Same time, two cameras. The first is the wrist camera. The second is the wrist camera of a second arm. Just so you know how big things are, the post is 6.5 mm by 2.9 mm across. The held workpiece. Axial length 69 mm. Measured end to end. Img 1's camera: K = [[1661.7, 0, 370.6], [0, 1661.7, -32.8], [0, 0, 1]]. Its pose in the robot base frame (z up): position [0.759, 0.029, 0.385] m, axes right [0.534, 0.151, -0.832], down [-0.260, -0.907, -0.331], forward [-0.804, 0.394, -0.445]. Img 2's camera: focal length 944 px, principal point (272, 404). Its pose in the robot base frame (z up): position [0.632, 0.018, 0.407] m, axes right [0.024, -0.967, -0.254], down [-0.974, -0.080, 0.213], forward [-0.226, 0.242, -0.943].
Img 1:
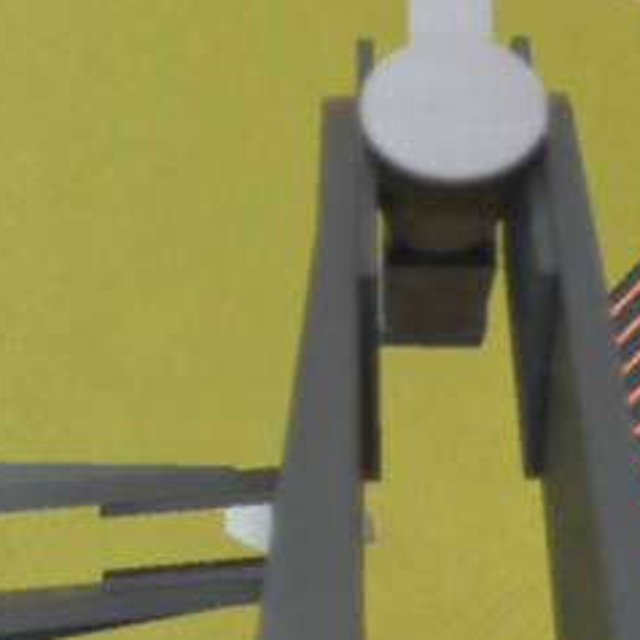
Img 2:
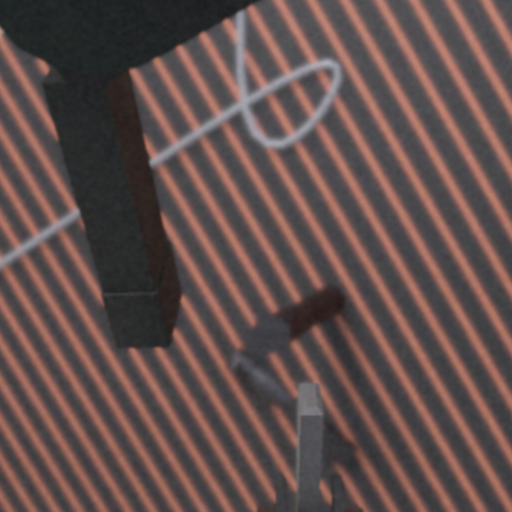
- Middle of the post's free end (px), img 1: (343, 531)
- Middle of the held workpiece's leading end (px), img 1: (429, 312)
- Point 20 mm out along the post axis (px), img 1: (369, 537)
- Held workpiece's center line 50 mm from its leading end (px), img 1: (444, 184)
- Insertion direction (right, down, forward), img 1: [-0.13, 0.29, 0.95]
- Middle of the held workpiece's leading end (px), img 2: (150, 321)
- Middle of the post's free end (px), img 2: (310, 394)
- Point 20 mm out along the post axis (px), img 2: (315, 253)
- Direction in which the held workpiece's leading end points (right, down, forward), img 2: [0.11, 0.70, 0.71]
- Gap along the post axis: 4.4 mm
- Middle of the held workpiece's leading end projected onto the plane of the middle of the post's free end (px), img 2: (153, 349)
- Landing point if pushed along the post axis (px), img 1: (422, 316)
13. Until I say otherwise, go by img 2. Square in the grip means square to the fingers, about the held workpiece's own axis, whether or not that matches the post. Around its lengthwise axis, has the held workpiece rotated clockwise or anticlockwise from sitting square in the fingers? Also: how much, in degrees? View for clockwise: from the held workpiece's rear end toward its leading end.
Clockwise, 1.3°
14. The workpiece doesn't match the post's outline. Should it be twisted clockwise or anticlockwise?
anticlockwise
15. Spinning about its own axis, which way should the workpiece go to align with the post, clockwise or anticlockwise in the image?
It should go anticlockwise.
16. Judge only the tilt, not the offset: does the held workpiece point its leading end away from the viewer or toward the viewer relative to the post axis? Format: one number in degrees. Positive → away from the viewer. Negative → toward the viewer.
7.5
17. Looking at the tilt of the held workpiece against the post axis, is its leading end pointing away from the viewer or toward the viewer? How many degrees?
Away, 7.5°
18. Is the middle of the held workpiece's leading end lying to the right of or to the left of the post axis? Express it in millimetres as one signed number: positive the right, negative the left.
-20.3
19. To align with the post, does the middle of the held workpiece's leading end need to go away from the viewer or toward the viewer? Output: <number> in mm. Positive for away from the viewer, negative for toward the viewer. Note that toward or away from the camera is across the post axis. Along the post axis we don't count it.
-11.3
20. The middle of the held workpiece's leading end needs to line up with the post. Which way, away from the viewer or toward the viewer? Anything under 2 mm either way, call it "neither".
Toward
